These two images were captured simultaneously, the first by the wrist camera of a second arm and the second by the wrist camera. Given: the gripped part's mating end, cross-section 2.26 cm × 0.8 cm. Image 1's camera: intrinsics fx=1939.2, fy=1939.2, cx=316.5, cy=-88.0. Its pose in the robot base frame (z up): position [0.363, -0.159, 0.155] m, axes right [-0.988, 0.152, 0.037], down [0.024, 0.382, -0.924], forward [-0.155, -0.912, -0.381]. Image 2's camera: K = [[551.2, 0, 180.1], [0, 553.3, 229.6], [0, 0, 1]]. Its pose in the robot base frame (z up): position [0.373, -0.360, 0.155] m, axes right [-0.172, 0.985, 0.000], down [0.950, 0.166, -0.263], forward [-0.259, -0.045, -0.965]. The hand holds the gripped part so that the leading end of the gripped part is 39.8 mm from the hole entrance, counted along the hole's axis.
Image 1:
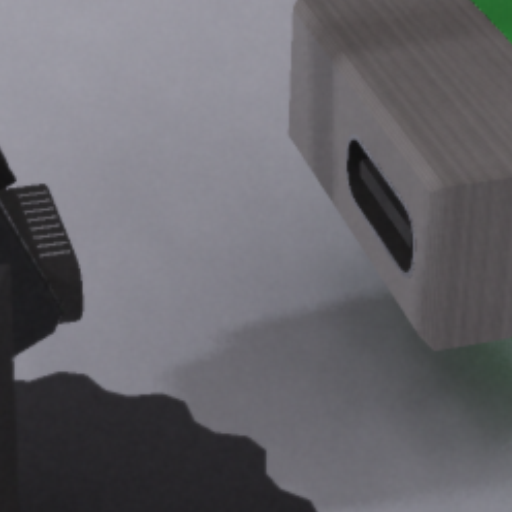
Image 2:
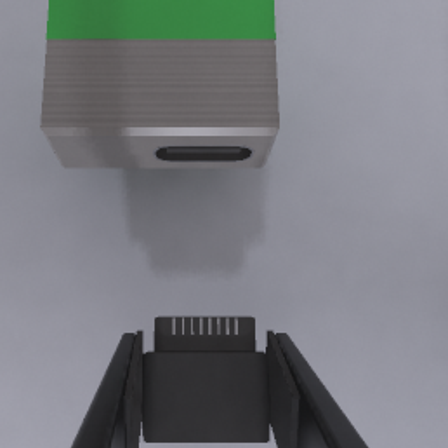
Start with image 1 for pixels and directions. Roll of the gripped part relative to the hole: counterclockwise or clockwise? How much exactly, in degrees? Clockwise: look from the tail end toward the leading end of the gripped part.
0.0°
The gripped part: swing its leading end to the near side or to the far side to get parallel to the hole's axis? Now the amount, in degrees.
0.0°
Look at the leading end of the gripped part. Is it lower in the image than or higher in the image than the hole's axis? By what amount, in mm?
0 mm
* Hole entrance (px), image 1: (379, 203)
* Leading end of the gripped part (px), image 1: (63, 249)
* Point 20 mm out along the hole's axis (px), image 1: (224, 226)
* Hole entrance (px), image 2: (203, 153)
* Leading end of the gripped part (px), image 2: (204, 318)
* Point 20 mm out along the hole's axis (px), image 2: (204, 233)
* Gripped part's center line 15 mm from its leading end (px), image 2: (205, 387)
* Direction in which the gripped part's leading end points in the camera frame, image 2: [0.00, -0.96, 0.26]
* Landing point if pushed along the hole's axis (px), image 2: (202, 154)
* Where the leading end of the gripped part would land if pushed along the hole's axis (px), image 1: (378, 203)
